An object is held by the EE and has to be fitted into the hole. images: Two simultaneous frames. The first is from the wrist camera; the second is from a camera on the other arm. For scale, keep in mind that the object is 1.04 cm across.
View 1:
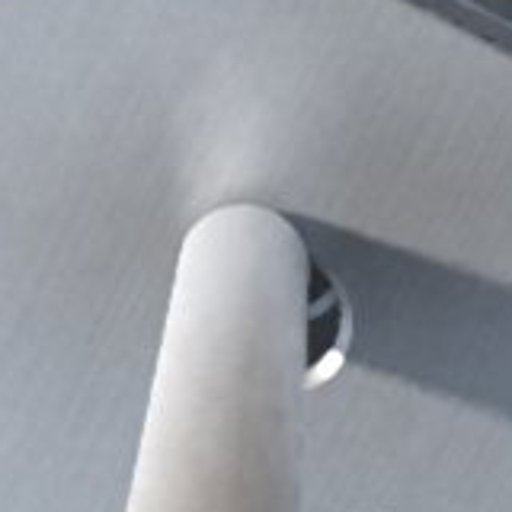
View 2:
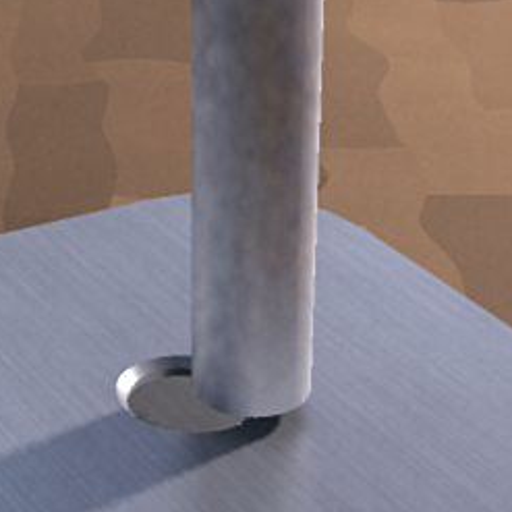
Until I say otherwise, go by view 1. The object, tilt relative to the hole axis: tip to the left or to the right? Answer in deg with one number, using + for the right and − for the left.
-1
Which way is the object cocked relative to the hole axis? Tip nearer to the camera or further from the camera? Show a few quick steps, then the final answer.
If it were straight, the object would be seen about 19° from end-on
It's seen about 23° from end-on
Its back end leans 23 - 19 = 4° further from the camera, so its tip points nearer to the camera
Final answer: nearer
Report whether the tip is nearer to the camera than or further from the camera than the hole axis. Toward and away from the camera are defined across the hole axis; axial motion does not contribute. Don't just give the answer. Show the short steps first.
View 1: tip at (244, 266), hole at (273, 319)
View 2: tip at (251, 386), hole at (188, 392)
Let g be the gap along the axis, d the offset away from view 1's camera, and s the offset to the right in view 1
s ≈ -3.0 mm
In view 1 it looks -3.8 mm out along the axis: 0.36 g + 0.93 d + 0.03 s = -3.8
In view 2 it looks 1.0 mm out along the axis: 0.85 g + 0.32 d - 0.43 s = 1.0
Solving: g = 1.4 mm, d = -4.5 mm
Final answer: nearer
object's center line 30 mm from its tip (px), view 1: (221, 452)
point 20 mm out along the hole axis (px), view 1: (261, 423)
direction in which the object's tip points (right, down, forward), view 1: [0.07, -0.16, 0.99]
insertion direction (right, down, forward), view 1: [0.08, -0.09, 0.99]
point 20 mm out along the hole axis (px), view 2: (202, 191)
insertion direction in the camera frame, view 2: [0.00, 0.87, 0.49]
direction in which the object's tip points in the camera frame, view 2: [0.05, 0.88, 0.46]
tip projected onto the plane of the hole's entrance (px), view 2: (249, 399)
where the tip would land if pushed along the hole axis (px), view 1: (245, 260)
